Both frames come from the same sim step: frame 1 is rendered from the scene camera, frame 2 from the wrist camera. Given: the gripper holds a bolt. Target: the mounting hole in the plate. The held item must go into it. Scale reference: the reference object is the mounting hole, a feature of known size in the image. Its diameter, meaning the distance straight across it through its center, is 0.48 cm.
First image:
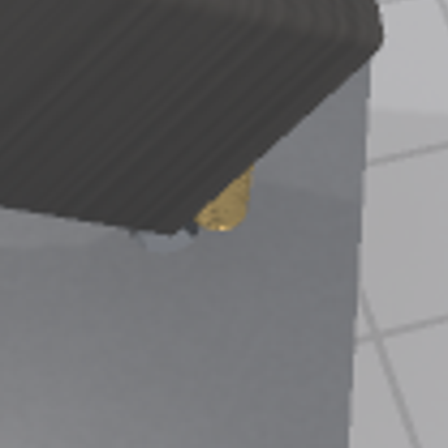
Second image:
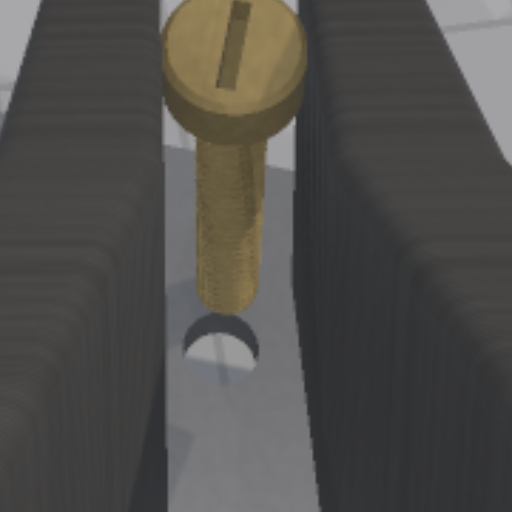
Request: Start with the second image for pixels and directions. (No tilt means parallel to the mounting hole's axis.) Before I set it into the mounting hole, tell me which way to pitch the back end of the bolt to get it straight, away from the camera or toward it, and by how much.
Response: Toward the camera by 2°

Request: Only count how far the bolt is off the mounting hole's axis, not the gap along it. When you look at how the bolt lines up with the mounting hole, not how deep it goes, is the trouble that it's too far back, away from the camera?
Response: Yes
